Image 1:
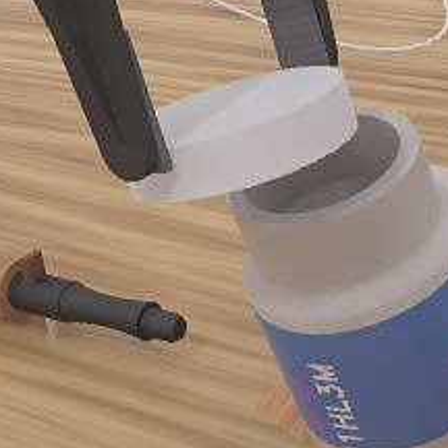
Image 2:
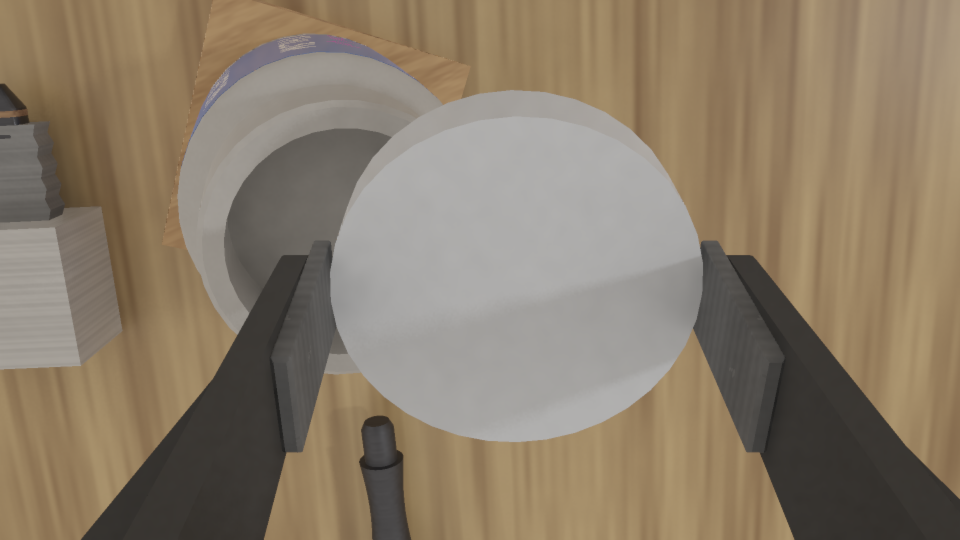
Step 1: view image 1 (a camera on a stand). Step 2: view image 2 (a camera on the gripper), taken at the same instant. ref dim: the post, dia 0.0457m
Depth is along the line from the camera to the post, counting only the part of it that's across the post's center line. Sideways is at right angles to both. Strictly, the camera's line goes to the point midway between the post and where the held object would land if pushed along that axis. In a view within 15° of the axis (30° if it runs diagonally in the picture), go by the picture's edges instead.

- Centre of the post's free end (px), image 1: [320, 162]
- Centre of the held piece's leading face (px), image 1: [244, 157]
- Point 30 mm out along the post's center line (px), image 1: [276, 49]
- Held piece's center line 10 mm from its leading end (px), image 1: [230, 112]
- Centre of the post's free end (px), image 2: [347, 246]
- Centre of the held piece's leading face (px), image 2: [512, 256]
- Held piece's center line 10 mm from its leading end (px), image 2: [515, 291]
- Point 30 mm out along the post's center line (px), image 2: [371, 319]
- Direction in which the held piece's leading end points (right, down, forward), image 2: [0.00, -0.47, 0.88]
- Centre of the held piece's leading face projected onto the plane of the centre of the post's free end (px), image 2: [482, 222]
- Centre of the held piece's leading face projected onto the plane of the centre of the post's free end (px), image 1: [272, 223]
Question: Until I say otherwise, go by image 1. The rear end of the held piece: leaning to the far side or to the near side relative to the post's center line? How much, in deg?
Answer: Far side, 15.2 deg
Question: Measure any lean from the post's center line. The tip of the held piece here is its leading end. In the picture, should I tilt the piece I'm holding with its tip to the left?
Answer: No
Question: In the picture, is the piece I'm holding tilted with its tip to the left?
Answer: Yes
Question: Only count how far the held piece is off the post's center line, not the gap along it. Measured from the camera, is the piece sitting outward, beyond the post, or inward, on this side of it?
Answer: Inward
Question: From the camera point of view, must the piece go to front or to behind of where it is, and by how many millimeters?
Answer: To behind, 16.5 mm
